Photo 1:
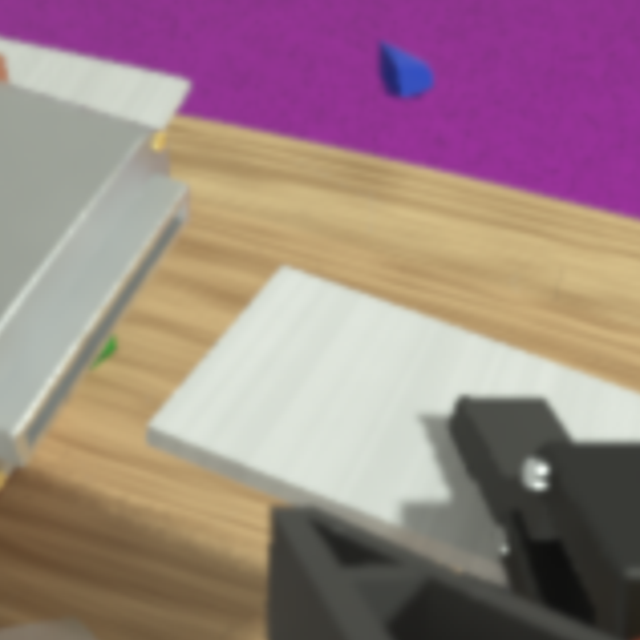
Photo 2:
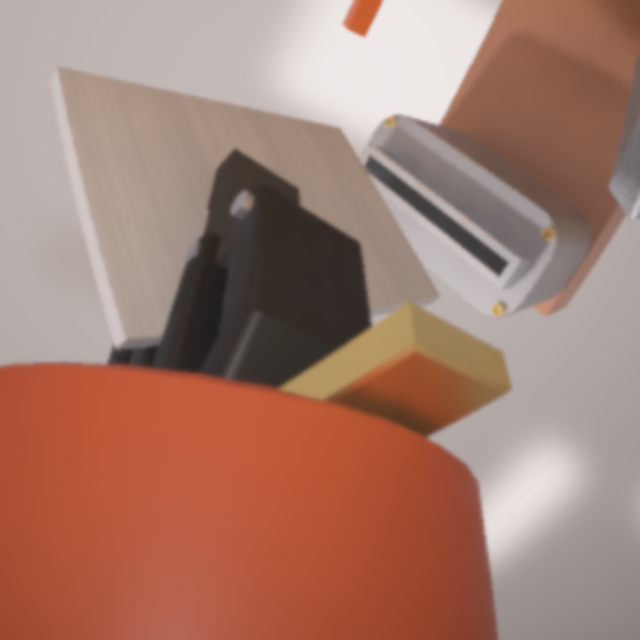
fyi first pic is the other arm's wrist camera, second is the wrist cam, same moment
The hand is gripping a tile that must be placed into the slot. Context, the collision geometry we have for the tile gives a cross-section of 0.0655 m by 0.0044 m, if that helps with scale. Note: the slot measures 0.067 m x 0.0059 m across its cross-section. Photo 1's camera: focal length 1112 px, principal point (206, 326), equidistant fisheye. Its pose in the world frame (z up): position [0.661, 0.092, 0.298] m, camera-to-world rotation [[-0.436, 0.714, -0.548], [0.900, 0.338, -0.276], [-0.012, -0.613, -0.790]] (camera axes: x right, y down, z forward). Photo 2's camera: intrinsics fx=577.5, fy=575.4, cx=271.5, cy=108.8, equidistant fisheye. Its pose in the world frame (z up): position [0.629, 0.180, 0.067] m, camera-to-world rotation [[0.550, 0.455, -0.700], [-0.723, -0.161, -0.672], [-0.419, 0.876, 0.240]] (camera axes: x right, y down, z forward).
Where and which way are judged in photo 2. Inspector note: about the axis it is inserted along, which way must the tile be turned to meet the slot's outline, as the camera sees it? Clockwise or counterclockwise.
counterclockwise
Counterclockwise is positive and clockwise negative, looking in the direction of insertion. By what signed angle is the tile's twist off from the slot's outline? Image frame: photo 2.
-19°
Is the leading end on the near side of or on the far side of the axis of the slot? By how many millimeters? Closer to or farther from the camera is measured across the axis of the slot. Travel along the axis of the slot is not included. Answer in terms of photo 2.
3 mm to the far side
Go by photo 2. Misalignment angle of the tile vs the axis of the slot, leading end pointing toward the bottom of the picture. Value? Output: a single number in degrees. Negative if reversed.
0
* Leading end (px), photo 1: (221, 345)
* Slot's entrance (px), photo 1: (111, 317)
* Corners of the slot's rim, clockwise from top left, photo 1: (183, 202), (184, 220), (29, 449), (25, 433)
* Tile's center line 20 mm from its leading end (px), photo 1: (313, 379)
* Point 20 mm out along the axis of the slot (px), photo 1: (198, 350)
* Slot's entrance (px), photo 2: (430, 211)
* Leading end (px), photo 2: (383, 210)
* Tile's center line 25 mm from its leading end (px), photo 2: (330, 207)
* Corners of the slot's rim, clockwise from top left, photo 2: (370, 154), (509, 262), (499, 277), (362, 168)
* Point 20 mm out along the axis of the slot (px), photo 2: (397, 210)
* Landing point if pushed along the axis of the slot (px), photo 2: (423, 212)
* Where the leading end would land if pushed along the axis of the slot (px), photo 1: (115, 305)
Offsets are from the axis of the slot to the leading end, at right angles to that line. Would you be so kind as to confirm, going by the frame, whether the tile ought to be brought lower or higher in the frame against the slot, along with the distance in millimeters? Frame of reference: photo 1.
Lower, 3 mm
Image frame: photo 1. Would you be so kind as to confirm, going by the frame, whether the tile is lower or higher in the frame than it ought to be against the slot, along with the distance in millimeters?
Higher, 3 mm
